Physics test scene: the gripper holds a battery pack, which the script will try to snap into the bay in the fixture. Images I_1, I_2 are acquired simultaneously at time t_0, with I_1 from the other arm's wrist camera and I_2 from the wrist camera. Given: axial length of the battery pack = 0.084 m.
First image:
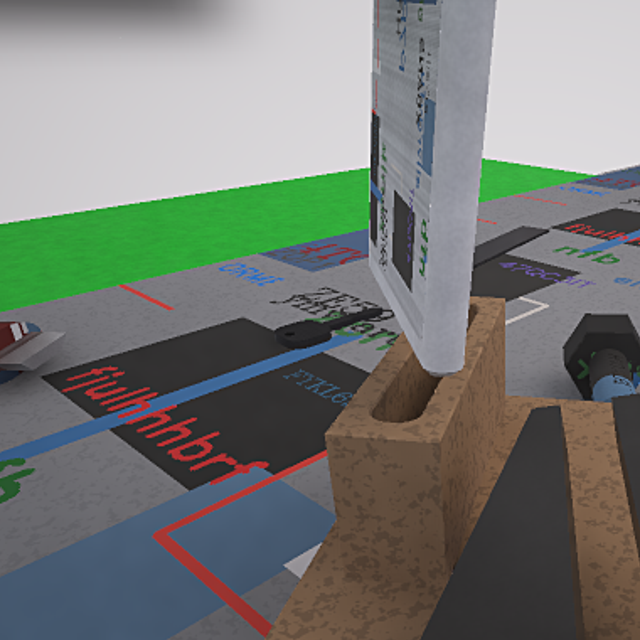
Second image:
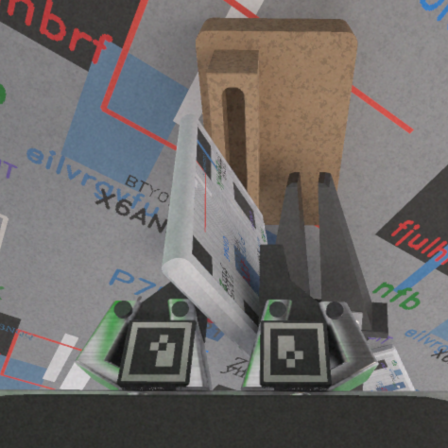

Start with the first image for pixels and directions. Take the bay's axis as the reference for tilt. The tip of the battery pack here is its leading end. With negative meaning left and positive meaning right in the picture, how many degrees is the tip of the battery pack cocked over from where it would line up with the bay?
-6.2°
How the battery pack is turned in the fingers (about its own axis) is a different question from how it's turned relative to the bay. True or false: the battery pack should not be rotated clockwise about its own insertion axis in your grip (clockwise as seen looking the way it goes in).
False
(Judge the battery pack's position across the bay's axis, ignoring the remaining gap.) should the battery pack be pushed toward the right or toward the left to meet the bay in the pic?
toward the right
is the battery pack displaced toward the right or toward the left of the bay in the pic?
toward the left
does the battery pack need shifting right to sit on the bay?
yes
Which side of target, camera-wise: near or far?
Near.
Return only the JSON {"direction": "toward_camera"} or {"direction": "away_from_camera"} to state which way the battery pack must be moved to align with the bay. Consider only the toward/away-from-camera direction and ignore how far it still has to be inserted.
{"direction": "away_from_camera"}
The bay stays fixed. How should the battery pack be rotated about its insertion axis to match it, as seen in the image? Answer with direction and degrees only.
clockwise 28.1 degrees
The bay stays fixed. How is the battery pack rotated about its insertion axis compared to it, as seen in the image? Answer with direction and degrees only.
counterclockwise 28.1 degrees
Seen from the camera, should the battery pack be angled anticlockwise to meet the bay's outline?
No
